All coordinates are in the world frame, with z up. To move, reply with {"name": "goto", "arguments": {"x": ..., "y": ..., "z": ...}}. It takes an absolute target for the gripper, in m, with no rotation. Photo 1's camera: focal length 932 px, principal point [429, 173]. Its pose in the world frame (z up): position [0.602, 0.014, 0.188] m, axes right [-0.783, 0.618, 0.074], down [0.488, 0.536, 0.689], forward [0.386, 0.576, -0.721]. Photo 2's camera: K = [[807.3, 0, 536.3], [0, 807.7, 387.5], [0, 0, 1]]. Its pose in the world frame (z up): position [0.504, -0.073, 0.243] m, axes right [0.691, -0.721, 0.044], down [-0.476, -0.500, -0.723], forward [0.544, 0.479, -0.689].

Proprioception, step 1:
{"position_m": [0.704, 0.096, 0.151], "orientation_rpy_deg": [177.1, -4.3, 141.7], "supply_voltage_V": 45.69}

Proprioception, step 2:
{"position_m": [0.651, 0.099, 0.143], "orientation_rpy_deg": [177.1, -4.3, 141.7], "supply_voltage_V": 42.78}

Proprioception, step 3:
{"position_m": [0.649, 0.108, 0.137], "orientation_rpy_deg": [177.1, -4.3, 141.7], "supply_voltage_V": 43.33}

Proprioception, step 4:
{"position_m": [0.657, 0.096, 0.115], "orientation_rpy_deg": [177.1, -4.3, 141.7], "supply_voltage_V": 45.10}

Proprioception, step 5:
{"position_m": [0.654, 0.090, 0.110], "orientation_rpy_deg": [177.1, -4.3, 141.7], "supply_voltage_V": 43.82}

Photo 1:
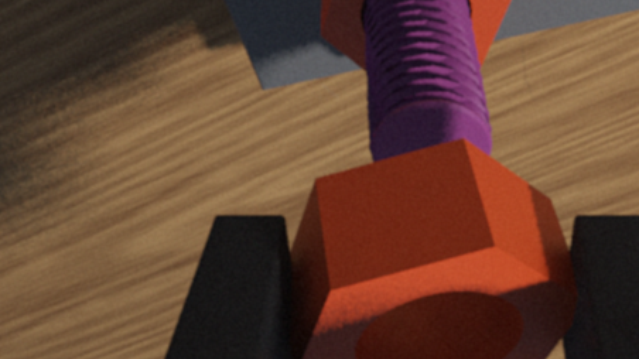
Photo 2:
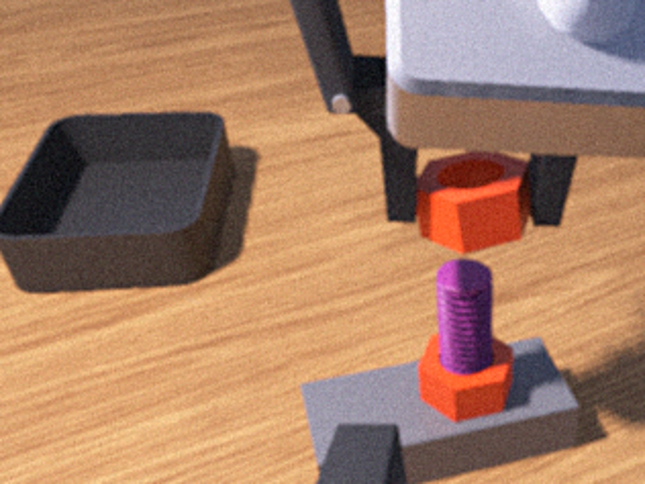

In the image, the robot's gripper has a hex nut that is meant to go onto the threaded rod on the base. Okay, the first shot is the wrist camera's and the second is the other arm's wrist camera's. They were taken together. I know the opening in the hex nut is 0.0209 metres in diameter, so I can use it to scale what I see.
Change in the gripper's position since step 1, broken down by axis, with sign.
[-0.050, -0.006, -0.041]

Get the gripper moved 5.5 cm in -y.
{"name": "goto", "arguments": {"x": 0.654, "y": 0.035, "z": 0.110}}
